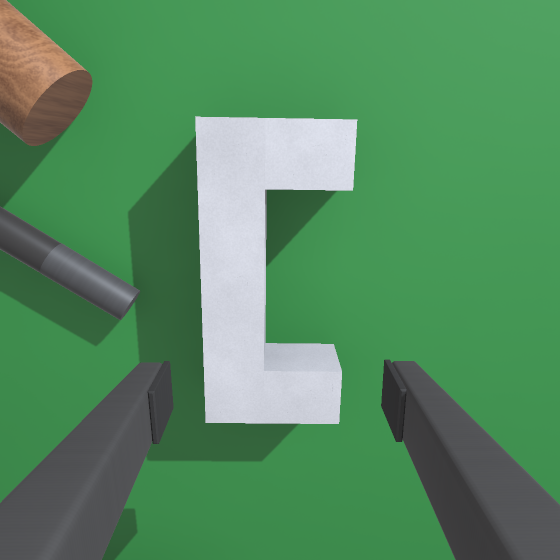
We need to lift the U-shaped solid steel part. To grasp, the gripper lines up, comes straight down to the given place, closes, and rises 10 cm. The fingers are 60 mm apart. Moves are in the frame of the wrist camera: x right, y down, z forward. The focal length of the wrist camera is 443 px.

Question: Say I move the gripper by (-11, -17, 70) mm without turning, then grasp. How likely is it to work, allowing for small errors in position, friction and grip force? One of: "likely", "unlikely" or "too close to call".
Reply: too close to call
